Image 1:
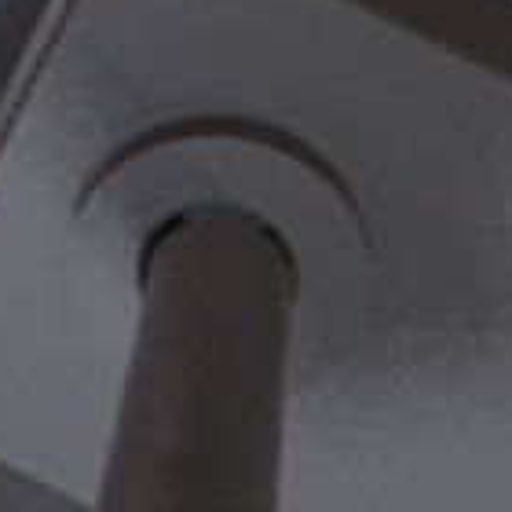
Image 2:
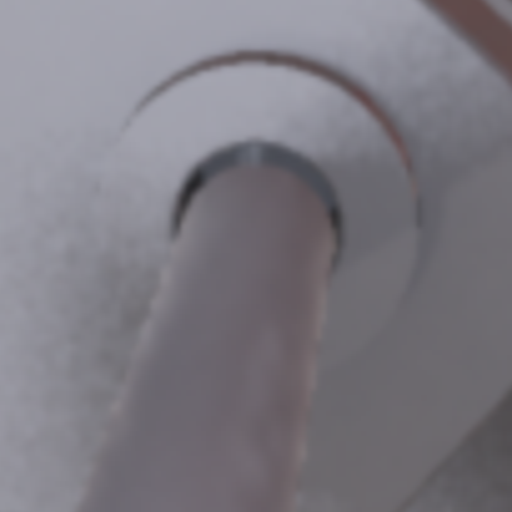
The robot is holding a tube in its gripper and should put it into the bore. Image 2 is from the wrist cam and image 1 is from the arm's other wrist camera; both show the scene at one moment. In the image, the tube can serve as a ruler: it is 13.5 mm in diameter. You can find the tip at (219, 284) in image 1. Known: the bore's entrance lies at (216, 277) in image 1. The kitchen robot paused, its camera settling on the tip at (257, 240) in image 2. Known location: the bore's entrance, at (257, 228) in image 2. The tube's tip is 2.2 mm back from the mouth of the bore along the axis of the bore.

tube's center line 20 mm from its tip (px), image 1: (204, 389)
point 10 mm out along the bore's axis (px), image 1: (209, 325)
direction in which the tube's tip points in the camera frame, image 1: [0.20, -0.32, 0.93]
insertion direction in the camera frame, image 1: [0.20, -0.32, 0.93]
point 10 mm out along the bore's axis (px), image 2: (249, 258)
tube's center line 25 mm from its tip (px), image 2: (236, 322)
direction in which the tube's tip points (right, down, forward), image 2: [0.01, -0.43, 0.90]
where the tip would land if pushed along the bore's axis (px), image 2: (259, 233)
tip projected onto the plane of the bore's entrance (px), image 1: (220, 274)
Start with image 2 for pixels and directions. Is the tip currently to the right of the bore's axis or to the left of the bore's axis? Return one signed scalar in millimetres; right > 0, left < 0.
0
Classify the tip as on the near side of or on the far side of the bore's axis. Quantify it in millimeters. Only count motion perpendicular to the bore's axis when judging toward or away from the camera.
0 mm
